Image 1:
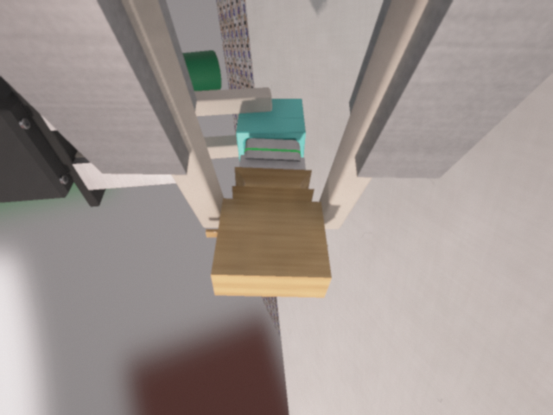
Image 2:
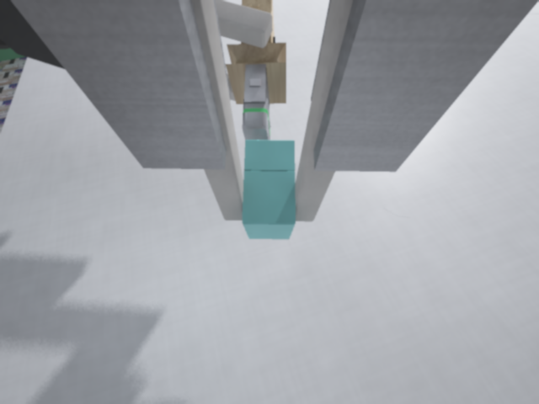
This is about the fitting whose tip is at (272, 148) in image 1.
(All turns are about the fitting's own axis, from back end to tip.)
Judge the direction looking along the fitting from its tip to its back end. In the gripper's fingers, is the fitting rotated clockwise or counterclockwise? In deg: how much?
Counterclockwise, 2 degrees
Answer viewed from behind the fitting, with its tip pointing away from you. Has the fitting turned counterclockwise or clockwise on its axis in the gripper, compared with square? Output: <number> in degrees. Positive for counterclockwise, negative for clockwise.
-2
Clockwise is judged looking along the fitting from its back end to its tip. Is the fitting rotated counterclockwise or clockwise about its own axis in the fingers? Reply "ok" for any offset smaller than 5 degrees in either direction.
ok
